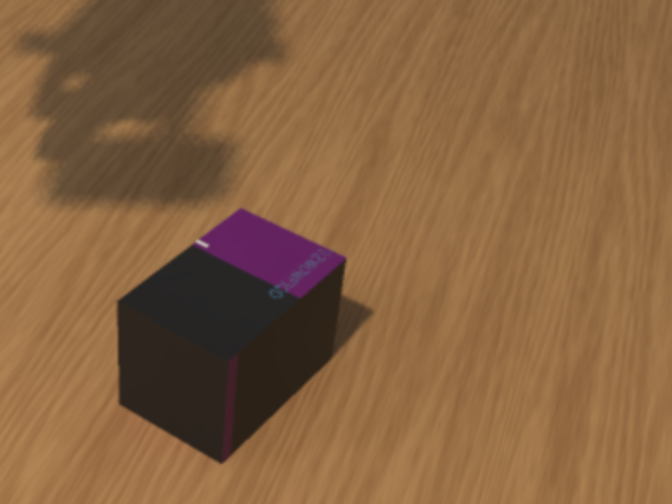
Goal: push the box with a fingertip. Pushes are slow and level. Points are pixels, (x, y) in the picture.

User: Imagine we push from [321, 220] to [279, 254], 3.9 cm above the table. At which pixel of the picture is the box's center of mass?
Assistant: [231, 331]

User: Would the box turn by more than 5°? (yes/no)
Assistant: no
